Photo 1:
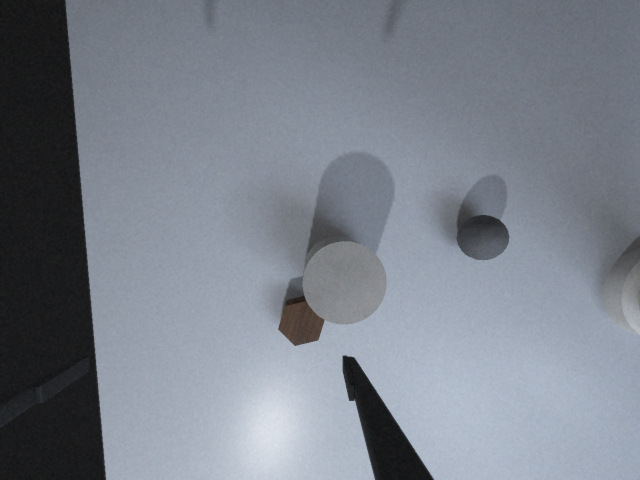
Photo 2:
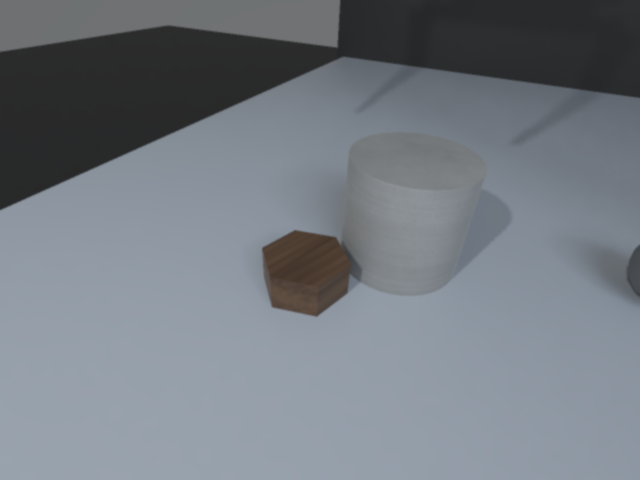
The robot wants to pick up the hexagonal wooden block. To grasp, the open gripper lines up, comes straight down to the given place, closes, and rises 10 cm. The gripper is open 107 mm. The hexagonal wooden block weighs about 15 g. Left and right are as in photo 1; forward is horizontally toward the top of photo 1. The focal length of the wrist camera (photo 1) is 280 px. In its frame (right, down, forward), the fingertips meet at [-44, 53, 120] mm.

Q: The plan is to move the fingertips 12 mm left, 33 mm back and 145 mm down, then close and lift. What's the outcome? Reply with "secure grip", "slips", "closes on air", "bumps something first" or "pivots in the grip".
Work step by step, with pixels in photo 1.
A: Open fingertips: [198, 317] and [311, 318]
Their height above the table: 6 mm
Way in: a finger hits the hexagonal wooden block at [312, 319].
Answer: bumps something first

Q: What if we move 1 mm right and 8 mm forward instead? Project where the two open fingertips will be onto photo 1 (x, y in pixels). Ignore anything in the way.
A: [90, 345] and [343, 345]

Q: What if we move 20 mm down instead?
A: [121, 342] and [337, 342]

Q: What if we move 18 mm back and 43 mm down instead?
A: [150, 354] and [333, 354]

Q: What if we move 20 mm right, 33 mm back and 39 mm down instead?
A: [182, 382] and [368, 381]

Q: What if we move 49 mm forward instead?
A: [82, 247] and [342, 250]

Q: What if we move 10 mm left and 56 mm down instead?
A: [143, 316] and [315, 317]

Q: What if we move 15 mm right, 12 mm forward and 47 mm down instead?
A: [177, 302] and [358, 303]

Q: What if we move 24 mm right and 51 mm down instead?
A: [196, 318] and [370, 319]
